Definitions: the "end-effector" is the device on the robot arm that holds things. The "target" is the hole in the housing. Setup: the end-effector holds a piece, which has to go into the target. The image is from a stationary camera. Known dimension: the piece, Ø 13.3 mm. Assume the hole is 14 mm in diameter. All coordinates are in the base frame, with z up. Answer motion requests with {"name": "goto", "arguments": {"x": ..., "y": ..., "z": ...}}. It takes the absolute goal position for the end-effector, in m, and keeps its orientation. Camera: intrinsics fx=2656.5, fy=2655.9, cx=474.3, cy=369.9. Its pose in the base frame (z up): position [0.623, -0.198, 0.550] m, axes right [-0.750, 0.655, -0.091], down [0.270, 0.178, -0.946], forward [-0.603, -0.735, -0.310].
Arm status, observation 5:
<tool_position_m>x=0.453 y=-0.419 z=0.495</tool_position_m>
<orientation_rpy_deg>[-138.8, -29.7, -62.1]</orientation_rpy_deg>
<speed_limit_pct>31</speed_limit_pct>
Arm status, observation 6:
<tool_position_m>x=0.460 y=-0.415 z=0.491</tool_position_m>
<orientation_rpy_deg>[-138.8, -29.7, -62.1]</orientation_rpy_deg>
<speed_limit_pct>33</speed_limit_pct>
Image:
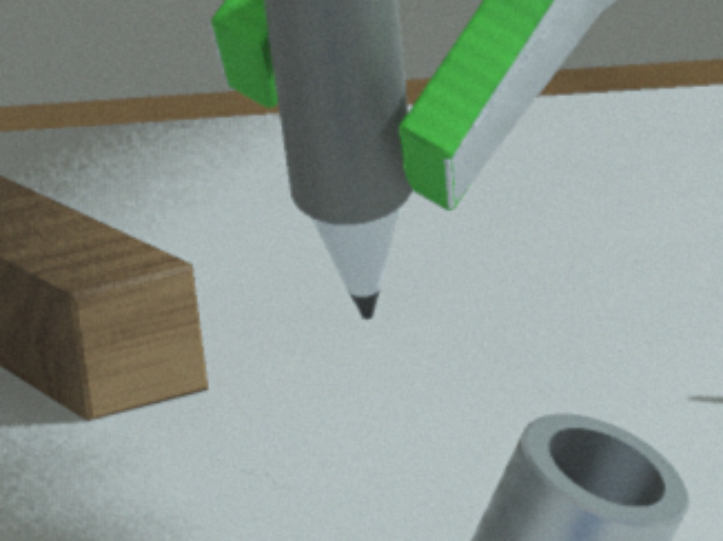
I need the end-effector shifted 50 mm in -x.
{"name": "goto", "arguments": {"x": 0.410, "y": -0.415, "z": 0.491}}
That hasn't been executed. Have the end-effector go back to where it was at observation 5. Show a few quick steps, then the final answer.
Now at x=0.460 y=-0.415 z=0.491
Move by x=-0.007 y=-0.004 z=0.004
x: 0.460 - 0.007 = 0.453
y: -0.415 - 0.004 = -0.419
z: 0.491 + 0.004 = 0.495
=> {"name": "goto", "arguments": {"x": 0.453, "y": -0.419, "z": 0.495}}
